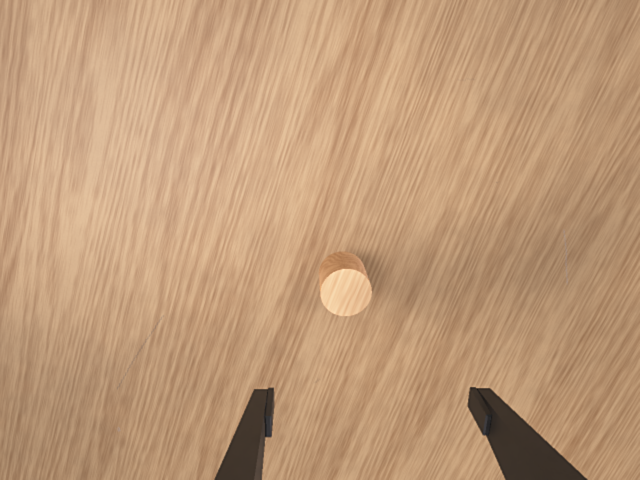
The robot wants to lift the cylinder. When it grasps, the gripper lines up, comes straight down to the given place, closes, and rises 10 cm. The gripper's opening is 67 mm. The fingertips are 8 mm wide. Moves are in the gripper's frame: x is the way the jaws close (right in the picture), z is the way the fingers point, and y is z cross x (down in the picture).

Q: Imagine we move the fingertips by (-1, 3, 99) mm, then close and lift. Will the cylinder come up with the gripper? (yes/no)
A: yes

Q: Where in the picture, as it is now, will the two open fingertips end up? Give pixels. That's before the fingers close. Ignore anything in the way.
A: (283, 288) and (404, 288)

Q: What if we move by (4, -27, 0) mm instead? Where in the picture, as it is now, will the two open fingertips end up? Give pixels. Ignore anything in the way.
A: (284, 325) and (488, 326)

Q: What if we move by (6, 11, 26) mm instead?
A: (292, 380) and (456, 380)

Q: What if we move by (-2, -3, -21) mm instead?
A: (263, 432) and (486, 431)

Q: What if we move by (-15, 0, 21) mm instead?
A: (237, 362) and (410, 362)
